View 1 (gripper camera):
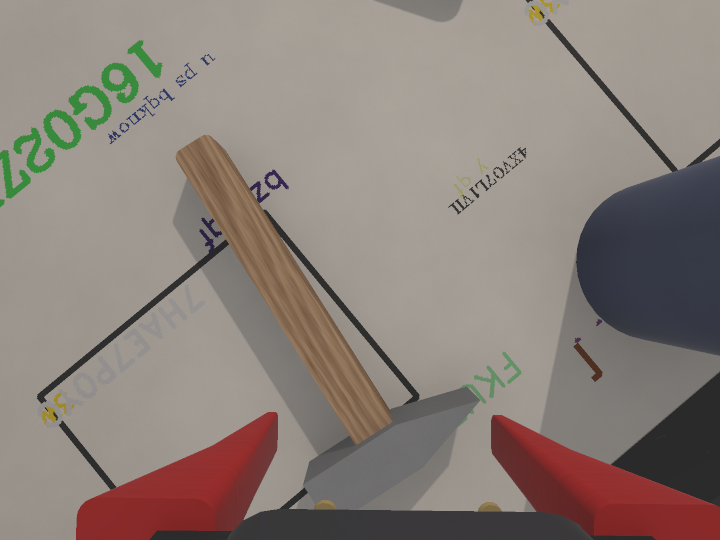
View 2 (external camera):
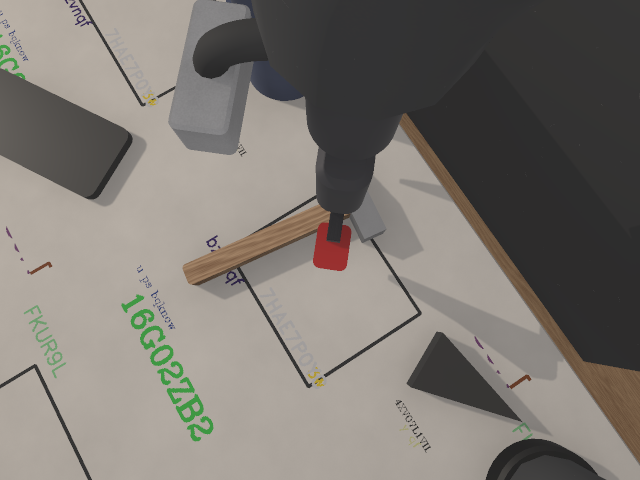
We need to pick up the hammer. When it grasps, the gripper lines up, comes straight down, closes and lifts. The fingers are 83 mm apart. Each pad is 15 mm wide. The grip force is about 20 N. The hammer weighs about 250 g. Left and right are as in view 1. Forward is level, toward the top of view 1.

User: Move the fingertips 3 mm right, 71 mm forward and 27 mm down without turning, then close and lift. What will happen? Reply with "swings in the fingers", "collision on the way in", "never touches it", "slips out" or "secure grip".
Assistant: collision on the way in
